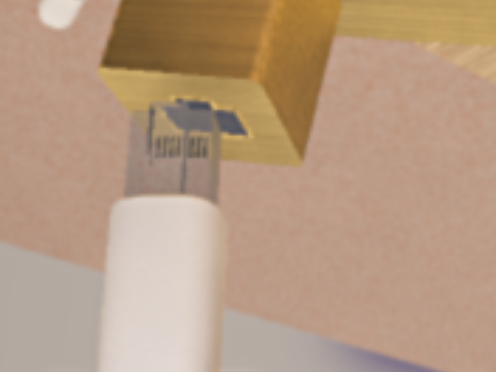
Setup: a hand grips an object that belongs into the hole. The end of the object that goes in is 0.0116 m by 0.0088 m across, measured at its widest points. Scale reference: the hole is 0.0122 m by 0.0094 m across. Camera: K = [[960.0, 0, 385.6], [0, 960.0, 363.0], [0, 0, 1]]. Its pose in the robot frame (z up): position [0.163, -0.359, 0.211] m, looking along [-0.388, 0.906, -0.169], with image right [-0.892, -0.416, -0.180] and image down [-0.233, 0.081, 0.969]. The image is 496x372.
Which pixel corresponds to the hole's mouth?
(205, 120)

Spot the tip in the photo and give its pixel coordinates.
(177, 121)

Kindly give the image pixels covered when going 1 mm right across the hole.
6.7

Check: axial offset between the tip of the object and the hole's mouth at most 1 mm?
no

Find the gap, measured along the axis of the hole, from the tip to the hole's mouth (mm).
4.9 mm

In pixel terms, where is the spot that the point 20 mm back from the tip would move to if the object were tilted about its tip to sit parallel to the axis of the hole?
(141, 248)

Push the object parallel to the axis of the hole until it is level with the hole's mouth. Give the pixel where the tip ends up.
(186, 91)

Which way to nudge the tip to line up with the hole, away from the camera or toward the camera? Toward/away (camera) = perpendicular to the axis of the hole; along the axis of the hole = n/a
away

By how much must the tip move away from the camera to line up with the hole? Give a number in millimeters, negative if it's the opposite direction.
+6.9

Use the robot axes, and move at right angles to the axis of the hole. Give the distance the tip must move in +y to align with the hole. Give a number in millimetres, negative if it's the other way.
+6.3

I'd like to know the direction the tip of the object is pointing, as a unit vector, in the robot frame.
[0.11, 0.20, -0.97]

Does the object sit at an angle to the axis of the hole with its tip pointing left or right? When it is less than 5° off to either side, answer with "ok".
left

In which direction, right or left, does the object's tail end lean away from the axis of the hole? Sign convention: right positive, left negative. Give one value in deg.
+10
